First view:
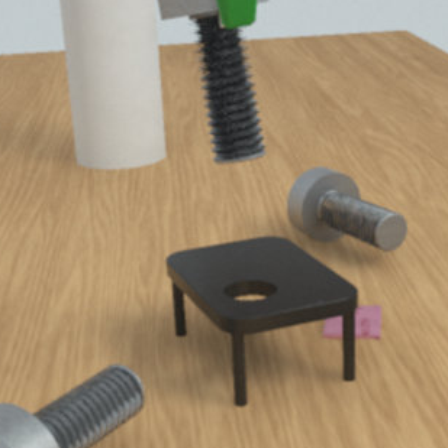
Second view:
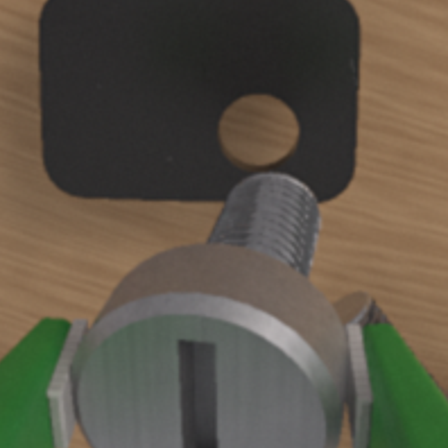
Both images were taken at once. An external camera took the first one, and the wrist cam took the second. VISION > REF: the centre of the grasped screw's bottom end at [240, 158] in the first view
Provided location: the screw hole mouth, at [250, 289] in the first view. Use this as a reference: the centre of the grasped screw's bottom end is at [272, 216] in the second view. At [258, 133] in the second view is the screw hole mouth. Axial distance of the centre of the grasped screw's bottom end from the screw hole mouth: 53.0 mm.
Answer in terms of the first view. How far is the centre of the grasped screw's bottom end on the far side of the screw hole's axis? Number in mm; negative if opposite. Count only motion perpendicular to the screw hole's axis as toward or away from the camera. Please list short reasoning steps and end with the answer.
The first view: leading end at [240, 158], screw hole at [250, 289]
The second view: leading end at [272, 216], screw hole at [258, 133]
Let g be the gap along the axis, d the offset away from the first view's camera, and s the offset to the right in the first view
s ≈ -1.4 mm
In the first view it looks 47.7 mm out along the axis: 0.93 g + 0.37 d = 47.7
In the second view it looks 3.5 mm across the axis (right is positive): -0.94 d + 0.34 s = 3.5
Solving: g = 53.0 mm, d = -4.2 mm
=> -4.2
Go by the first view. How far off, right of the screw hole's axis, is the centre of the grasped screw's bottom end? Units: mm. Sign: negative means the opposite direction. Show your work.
Leading end at [240, 158], screw hole at [250, 289]
Gap along the axis ≈ 53.0 mm
Pushed straight in, it lands at [246, 294]
Its miss has a component of 3.6 px left
Scale that way ≈ 2.62 px/mm
Offset = 3.6 / 2.62 = 1.4 mm
=> -1.4
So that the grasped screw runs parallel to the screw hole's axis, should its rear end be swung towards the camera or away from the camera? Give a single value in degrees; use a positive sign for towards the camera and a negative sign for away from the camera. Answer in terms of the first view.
6
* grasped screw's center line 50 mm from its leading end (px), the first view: [216, 17]
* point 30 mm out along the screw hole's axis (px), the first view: [246, 215]
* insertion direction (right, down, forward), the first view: [0.05, 0.93, 0.37]
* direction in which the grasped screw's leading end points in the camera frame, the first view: [0.17, 0.95, 0.26]
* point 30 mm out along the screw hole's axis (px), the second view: [257, 168]
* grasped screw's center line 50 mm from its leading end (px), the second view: [225, 348]
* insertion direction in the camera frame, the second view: [-0.01, -0.15, 0.99]
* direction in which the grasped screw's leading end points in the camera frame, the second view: [0.14, -0.22, 0.97]
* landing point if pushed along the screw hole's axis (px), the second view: [271, 144]
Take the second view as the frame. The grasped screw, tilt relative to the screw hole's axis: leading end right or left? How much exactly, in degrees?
right, 9°
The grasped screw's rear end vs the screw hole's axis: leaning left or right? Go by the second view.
left
